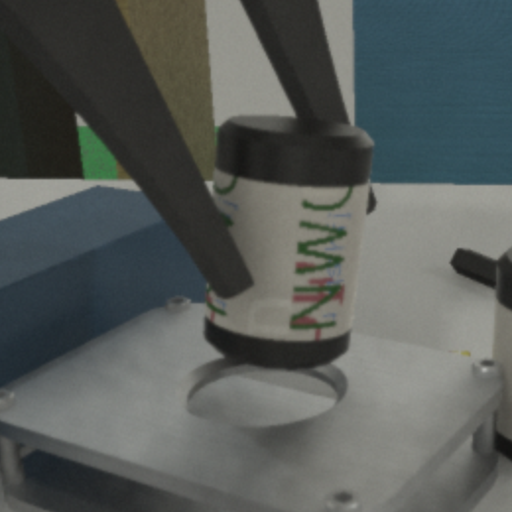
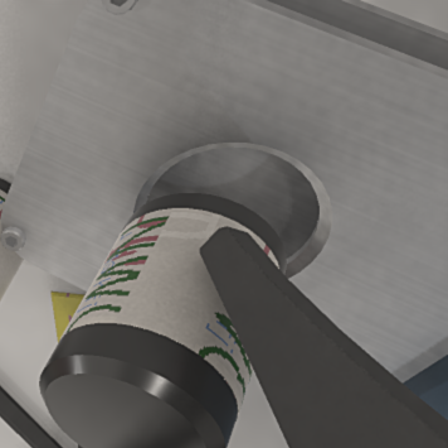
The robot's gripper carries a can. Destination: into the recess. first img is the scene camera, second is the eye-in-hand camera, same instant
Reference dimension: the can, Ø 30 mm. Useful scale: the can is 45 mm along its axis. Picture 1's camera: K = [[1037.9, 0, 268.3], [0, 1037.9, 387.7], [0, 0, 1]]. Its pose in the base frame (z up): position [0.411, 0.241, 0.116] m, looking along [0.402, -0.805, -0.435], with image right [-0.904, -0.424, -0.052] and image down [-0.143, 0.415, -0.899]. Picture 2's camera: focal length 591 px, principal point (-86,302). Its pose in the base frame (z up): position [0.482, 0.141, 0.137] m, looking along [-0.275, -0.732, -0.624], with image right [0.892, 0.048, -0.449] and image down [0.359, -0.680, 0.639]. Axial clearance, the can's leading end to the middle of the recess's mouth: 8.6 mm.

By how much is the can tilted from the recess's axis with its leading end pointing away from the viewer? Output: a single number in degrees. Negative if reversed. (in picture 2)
-6
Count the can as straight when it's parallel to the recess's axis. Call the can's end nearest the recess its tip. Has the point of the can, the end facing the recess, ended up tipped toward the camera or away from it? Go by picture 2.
Toward the camera
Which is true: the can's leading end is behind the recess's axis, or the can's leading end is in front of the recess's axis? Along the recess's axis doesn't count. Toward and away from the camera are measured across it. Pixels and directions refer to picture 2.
behind
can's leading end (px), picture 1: (275,347)
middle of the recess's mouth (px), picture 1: (261,386)
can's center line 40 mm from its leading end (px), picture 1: (294,150)
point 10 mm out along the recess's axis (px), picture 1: (259,342)
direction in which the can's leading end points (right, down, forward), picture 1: [-0.09, 0.93, 0.36]
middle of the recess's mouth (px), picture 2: (224,223)
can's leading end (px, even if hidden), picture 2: (201,249)
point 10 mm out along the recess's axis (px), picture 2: (218,252)
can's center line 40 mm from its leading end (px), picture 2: (130,405)
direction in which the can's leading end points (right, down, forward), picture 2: [0.53, -0.69, 0.49]
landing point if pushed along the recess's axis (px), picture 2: (207,224)
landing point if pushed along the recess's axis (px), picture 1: (277,384)
